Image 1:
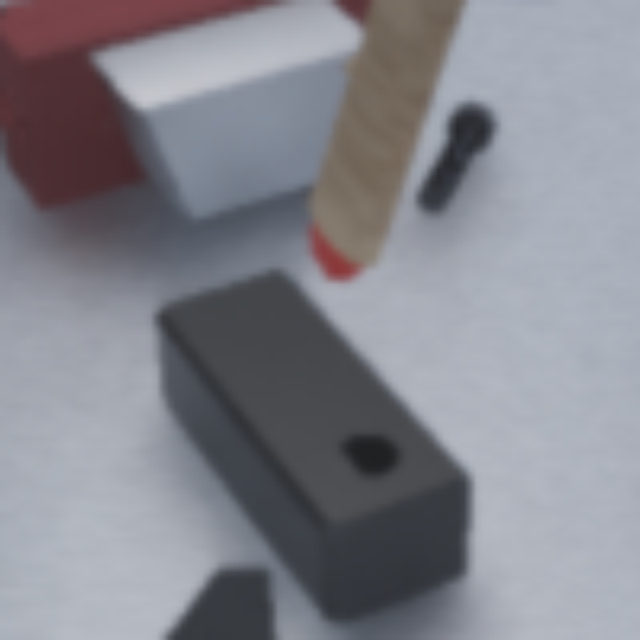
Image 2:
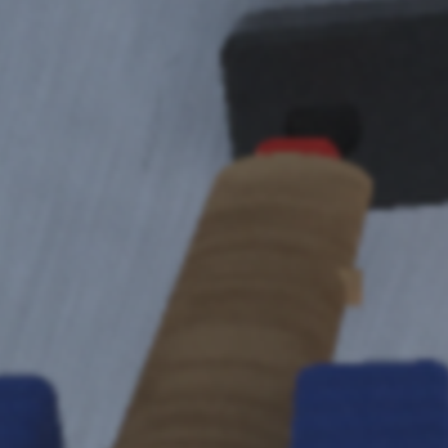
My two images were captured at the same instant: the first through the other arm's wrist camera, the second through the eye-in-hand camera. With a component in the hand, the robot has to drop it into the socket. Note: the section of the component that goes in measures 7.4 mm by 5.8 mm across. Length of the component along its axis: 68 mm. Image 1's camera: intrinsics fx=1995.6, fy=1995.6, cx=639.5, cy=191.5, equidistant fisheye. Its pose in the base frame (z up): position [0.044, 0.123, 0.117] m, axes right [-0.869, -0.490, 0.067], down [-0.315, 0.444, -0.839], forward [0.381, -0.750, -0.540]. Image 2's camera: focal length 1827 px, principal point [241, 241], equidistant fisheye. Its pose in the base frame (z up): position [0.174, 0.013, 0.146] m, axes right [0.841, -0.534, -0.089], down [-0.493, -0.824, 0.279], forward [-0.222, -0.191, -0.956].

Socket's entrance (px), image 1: [367, 455]
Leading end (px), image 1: [332, 267]
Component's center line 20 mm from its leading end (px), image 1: [383, 107]
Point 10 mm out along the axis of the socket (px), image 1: [366, 387]
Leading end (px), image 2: [301, 155]
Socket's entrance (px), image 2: [323, 128]
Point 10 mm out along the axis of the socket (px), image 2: [318, 151]
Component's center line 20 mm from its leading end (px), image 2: [263, 281]
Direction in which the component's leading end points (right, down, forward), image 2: [0.17, -0.51, 0.84]
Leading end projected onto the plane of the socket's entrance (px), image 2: [317, 90]
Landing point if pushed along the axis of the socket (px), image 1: [338, 467]
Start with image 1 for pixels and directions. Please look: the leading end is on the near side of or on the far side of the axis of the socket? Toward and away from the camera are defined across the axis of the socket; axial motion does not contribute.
Near side
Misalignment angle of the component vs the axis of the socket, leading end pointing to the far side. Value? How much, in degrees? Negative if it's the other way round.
-1
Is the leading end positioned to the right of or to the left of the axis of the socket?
Left
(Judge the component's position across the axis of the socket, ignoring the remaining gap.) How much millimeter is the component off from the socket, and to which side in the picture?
3.4 mm to the left
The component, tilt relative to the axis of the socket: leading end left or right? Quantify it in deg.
16° left
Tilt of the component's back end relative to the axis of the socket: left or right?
Right
